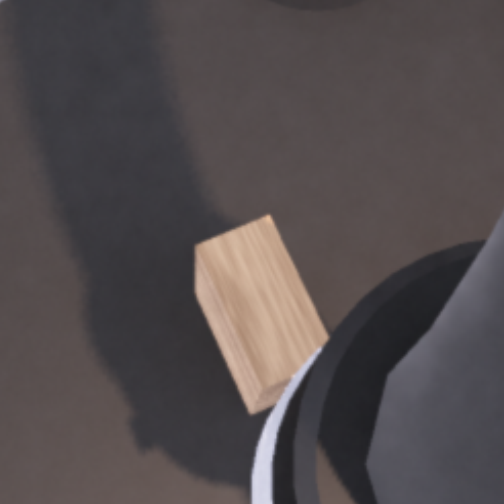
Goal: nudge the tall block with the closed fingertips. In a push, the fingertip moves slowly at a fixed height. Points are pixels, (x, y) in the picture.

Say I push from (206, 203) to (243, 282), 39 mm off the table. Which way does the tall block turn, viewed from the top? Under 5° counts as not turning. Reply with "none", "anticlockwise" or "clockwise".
none

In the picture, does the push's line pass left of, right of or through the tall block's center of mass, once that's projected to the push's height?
Through it
